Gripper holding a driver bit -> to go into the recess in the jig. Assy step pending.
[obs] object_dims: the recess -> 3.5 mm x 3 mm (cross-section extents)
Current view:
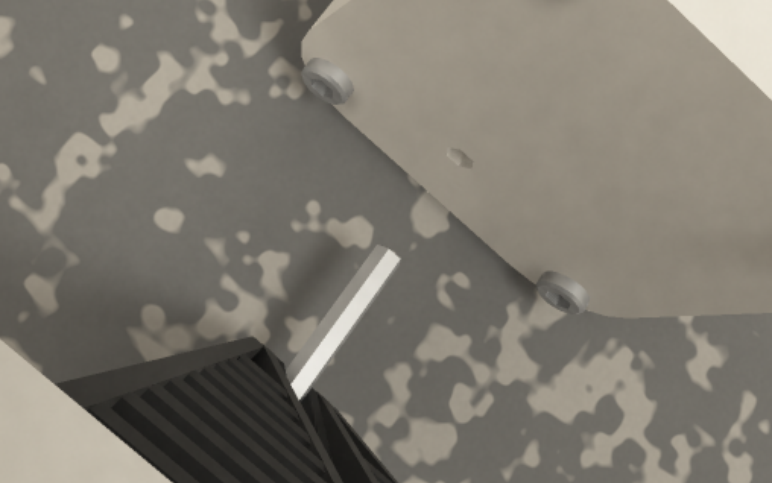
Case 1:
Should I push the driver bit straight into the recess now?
No. Move the driver bit 2.8 mm toward the camera. Then push it straight in.
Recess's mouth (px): x=459, y=158
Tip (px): x=389, y=253
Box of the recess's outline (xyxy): [446, 147, 473, 168]
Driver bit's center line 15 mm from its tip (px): x=305, y=369
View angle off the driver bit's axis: 71°
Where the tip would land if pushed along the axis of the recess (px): x=451, y=166
